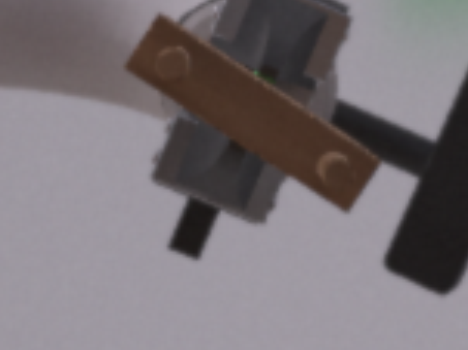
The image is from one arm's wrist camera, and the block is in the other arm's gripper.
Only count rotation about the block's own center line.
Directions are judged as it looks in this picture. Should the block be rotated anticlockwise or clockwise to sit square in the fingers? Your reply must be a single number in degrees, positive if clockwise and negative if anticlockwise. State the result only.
-10

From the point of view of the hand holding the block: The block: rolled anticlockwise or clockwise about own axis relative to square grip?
Anticlockwise

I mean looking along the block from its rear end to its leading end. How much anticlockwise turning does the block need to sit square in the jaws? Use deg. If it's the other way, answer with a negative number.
-10
